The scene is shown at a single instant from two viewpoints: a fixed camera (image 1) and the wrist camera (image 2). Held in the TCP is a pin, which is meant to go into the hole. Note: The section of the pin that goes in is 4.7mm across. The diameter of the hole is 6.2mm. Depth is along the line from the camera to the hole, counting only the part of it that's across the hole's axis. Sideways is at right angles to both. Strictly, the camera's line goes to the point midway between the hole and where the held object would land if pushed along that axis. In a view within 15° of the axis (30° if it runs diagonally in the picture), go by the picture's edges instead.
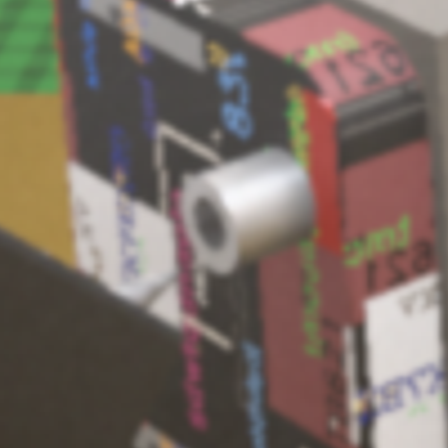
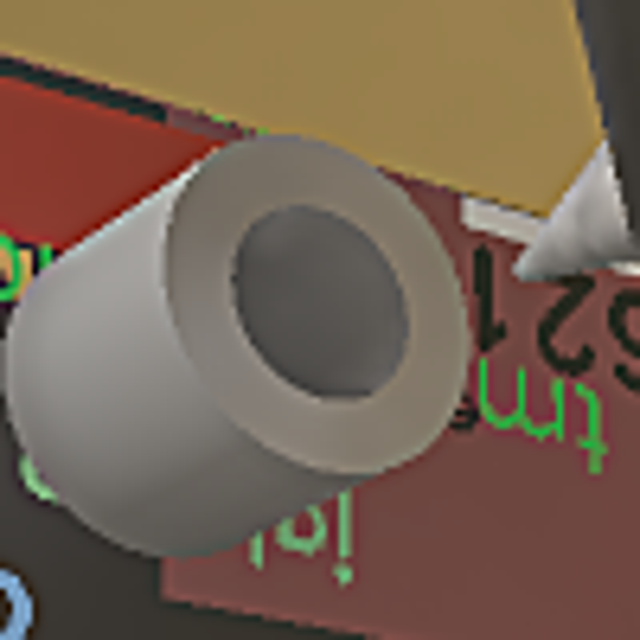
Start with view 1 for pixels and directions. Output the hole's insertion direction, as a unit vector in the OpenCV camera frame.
[0.79, -0.22, 0.57]

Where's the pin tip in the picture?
(175, 274)

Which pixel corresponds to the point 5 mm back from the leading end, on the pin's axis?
(139, 294)

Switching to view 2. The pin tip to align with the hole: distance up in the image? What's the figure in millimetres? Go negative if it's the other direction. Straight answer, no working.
2.1

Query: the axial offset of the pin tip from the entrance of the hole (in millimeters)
4.9 mm

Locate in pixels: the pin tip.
(524, 271)

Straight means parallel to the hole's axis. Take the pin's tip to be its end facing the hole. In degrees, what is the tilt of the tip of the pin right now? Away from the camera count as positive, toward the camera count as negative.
-7°

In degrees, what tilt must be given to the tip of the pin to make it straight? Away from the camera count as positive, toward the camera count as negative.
+7°

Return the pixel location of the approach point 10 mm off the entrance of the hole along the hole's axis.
(510, 193)

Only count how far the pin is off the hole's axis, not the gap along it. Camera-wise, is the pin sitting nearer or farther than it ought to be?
farther

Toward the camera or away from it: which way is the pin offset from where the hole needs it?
Away

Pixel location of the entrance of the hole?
(322, 303)

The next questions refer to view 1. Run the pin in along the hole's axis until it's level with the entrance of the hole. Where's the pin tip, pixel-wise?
(214, 259)

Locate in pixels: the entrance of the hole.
(209, 224)

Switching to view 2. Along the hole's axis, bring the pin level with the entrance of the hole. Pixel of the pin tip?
(433, 321)

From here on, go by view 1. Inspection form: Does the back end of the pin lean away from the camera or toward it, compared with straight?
The back end leans 3° toward the camera.

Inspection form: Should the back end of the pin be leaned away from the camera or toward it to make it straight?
The back end should be leaned 3° away from the camera.
